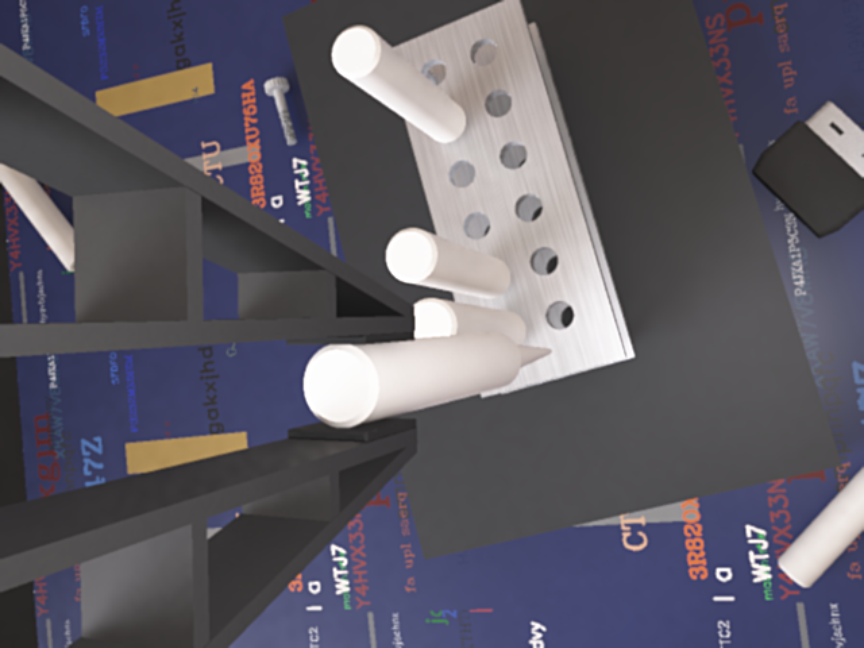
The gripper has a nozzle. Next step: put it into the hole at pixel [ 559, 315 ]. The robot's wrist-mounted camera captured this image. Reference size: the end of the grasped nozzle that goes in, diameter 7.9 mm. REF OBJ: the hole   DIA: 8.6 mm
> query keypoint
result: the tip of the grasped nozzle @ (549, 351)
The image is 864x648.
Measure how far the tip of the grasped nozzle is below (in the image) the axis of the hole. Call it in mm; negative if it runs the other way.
10.6
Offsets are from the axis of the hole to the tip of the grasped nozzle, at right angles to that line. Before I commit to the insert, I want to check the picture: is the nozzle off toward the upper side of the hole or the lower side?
It's off toward the lower side in the picture.
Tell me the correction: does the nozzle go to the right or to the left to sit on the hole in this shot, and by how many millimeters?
To the left, 2.6 millimeters
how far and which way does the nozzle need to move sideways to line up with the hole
2.6 mm left
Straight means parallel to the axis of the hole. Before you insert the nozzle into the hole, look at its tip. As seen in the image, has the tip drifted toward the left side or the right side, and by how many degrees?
The right side, 4 degrees
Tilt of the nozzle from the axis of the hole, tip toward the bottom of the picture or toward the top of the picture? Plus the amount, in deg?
up, 2°
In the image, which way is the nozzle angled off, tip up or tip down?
Tip up
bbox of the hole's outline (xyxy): [545, 301, 574, 329]
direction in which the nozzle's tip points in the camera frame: [0.39, -0.02, 0.92]
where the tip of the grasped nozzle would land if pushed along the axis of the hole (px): (568, 351)
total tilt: 5°
